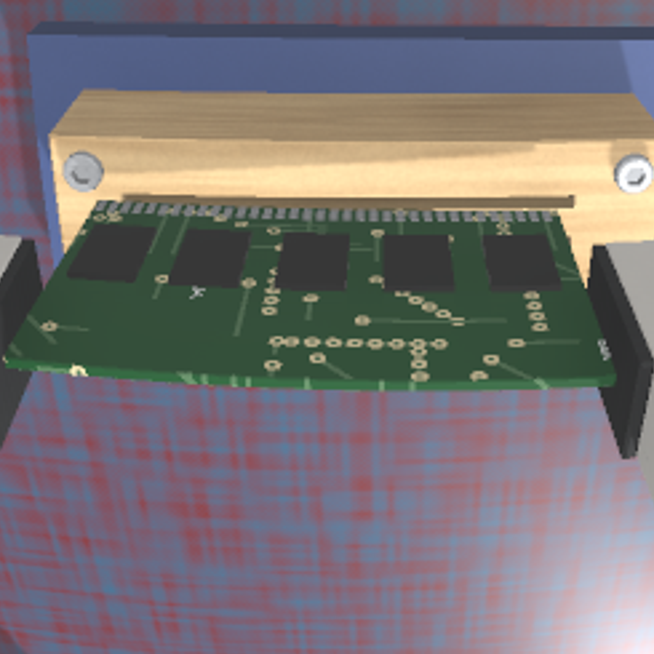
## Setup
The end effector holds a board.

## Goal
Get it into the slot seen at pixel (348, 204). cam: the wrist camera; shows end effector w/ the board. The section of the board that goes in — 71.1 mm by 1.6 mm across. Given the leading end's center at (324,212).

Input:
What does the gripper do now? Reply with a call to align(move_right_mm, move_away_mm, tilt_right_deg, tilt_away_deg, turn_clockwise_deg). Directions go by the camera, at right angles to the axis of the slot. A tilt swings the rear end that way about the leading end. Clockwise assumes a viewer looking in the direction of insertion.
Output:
align(3.5, 0.0, 2, 0, 0)

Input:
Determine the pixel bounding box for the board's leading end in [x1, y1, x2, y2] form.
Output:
[107, 199, 548, 218]

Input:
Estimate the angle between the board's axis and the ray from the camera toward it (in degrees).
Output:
27.0°

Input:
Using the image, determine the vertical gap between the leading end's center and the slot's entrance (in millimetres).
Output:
3.3 mm

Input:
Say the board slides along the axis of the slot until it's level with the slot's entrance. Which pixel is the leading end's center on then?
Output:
(325,203)

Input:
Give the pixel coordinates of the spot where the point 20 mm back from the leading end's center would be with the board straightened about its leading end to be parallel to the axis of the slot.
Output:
(320,280)

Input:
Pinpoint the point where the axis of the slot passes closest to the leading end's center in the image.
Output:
(347,213)
